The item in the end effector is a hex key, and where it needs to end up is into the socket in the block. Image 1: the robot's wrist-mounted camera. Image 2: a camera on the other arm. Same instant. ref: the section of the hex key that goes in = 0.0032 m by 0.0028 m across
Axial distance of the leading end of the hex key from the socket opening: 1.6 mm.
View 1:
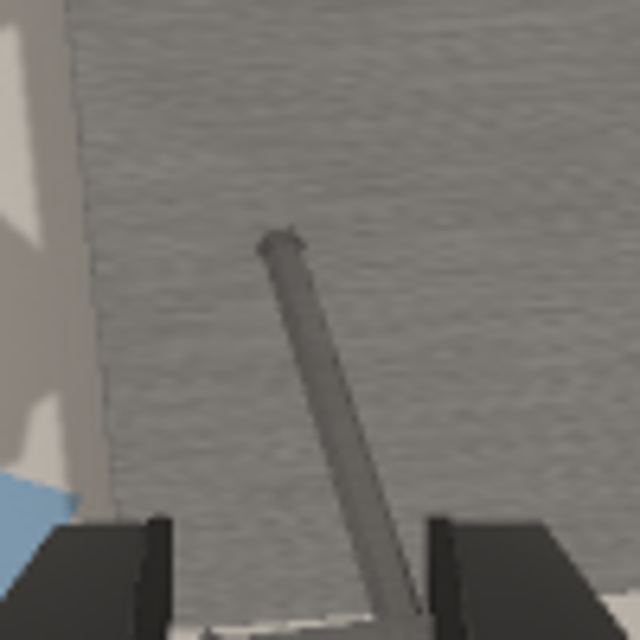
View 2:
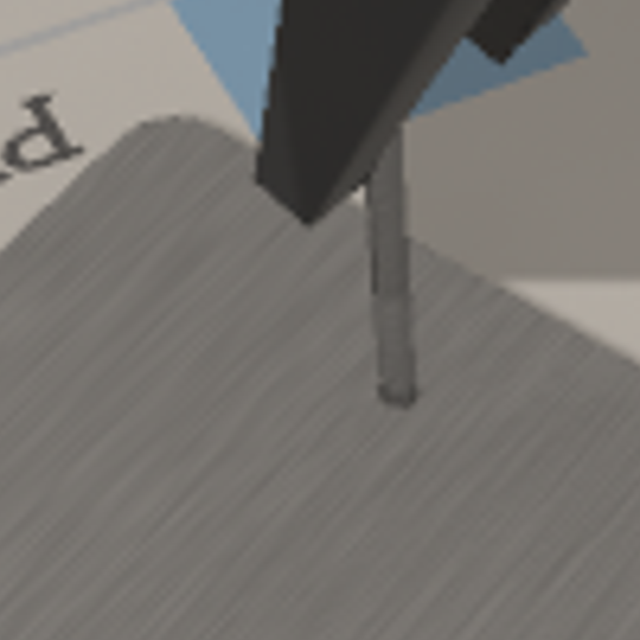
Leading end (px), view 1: [284, 259]
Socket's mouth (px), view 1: [281, 248]
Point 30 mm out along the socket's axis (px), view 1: [310, 490]
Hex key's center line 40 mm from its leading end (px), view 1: [393, 598]
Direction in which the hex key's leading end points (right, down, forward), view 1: [-0.18, -0.43, 0.88]
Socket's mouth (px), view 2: [398, 391]
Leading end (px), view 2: [397, 381]
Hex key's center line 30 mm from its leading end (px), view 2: [383, 173]
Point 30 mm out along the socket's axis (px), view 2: [410, 160]
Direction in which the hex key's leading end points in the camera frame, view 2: [0.04, 0.59, 0.80]
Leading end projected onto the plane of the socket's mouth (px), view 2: [397, 392]
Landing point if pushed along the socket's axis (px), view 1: [283, 248]
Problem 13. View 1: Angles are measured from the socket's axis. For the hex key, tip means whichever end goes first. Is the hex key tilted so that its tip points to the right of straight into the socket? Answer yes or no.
no
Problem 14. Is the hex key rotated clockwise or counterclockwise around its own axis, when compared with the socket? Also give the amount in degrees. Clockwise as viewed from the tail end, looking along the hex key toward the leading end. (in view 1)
Unclear from this view: probably between 36° clockwise and 7° counterclockwise. A closer look or another angle would help.
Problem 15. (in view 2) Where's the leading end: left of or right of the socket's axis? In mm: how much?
Left, 0.1 mm
